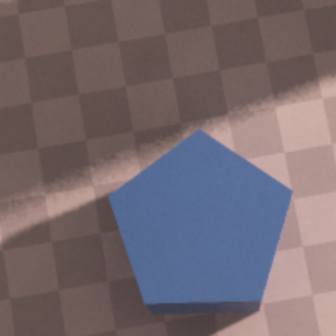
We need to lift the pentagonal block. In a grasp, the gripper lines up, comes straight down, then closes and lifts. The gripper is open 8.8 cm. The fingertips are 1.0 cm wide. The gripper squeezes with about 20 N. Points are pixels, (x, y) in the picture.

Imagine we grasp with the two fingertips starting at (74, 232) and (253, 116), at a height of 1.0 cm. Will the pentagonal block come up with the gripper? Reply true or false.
true
